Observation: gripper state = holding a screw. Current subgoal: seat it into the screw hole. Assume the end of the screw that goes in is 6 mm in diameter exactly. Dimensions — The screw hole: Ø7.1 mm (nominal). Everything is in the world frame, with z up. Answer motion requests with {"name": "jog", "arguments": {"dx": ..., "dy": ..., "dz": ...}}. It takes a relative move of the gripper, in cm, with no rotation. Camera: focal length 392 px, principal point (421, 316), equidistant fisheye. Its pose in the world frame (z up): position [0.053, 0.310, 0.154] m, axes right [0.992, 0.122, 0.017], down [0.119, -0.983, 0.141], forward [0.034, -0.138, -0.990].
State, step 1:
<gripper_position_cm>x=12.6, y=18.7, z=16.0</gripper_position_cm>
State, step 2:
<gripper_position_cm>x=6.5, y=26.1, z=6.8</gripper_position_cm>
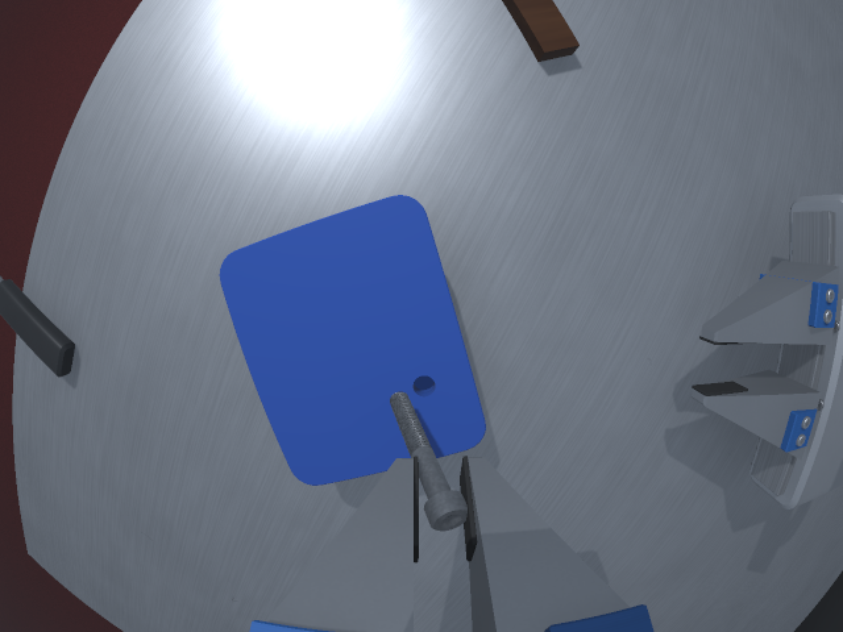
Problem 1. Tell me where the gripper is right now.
x=6.5, y=26.1, z=6.8

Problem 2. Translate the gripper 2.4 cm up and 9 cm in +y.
{"name": "jog", "arguments": {"dx": 0.0, "dy": 9.0, "dz": 2.4}}

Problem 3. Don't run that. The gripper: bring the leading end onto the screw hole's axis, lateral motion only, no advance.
{"name": "jog", "arguments": {"dx": 0.8, "dy": 0.2, "dz": 0.0}}
